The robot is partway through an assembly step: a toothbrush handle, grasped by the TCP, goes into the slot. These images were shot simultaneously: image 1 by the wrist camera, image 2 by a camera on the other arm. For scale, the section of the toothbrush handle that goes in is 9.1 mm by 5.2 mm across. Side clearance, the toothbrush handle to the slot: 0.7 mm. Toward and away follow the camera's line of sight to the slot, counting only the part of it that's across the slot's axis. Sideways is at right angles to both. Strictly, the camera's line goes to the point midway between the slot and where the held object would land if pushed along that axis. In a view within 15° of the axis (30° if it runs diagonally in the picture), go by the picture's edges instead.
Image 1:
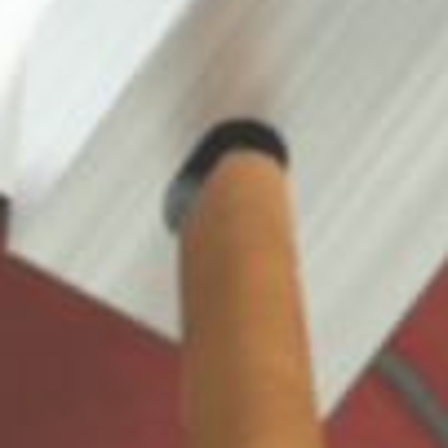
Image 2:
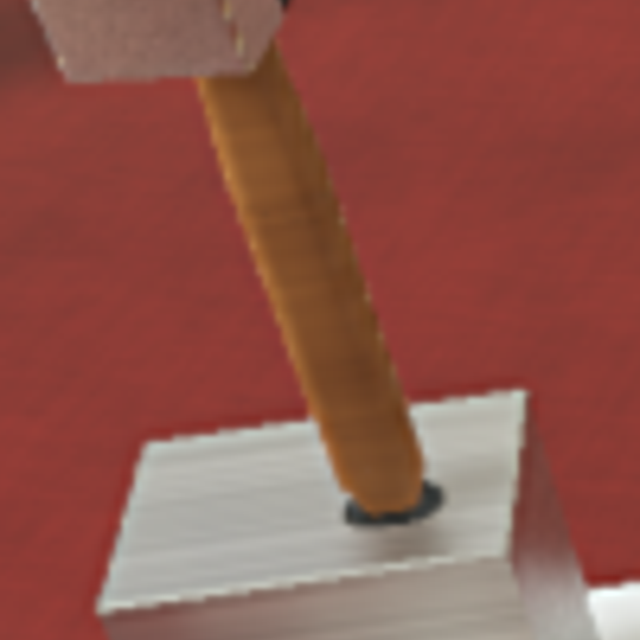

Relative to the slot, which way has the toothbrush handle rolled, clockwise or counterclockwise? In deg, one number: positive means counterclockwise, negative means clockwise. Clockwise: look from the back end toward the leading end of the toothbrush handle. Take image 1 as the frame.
0
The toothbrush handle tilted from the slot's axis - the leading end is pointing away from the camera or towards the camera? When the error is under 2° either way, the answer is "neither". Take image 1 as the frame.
neither
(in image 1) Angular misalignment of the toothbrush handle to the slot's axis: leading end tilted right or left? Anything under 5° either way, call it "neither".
neither
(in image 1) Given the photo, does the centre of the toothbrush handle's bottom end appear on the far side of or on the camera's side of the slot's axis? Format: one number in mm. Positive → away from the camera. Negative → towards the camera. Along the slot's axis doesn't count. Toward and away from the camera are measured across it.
0.0
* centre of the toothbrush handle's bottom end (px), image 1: [229, 184]
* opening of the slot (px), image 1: [225, 183]
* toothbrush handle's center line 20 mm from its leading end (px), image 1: [241, 327]
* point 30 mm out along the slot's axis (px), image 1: [243, 412]
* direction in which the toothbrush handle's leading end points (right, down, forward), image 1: [-0.14, -0.30, 0.94]
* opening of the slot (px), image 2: [394, 504]
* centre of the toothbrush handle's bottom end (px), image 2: [392, 502]
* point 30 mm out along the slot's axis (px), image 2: [310, 266]
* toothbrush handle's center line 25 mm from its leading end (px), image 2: [323, 305]
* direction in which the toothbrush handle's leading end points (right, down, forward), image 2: [0.12, 0.78, 0.61]
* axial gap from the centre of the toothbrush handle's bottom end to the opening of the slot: 0.2 mm
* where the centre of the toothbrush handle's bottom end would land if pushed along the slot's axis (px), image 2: [392, 503]
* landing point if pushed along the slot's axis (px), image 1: [229, 183]
